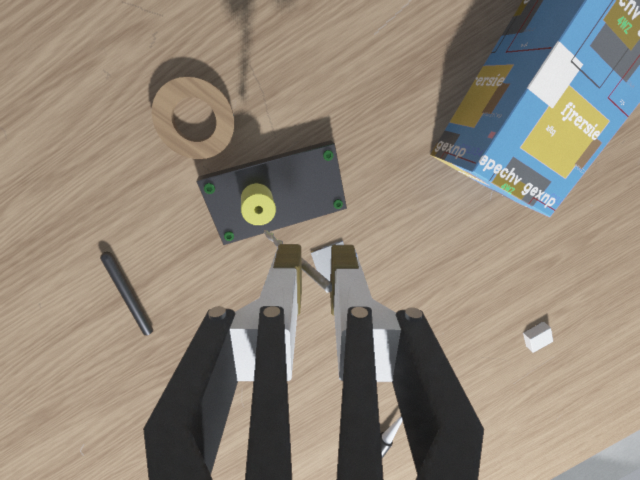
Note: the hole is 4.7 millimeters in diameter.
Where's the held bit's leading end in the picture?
[266, 232]
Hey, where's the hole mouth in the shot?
[258, 209]
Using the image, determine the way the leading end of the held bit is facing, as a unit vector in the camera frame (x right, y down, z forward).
[-0.55, -0.39, 0.74]
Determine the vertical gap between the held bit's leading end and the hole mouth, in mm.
16.2 mm
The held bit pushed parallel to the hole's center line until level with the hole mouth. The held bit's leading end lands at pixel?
[264, 219]
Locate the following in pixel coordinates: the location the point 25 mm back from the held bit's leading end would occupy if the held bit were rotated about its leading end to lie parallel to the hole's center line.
[270, 256]
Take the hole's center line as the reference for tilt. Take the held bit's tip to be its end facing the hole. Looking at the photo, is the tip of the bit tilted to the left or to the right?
To the left.
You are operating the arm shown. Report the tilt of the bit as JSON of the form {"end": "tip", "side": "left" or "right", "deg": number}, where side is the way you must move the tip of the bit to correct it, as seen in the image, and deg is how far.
{"end": "tip", "side": "right", "deg": 20.1}
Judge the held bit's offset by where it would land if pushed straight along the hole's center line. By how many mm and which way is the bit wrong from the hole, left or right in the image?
2.1 mm right
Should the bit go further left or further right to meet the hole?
left
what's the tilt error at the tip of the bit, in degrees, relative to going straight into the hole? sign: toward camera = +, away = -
+1.9°
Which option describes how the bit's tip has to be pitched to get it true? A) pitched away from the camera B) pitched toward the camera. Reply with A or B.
A
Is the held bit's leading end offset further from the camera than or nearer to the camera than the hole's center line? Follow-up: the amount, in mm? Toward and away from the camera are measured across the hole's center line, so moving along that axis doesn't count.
Further, 6.2 mm
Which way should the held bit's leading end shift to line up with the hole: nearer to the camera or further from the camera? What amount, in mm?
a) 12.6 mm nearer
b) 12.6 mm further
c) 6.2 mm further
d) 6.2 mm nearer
d
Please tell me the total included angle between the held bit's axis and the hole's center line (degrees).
20.2°
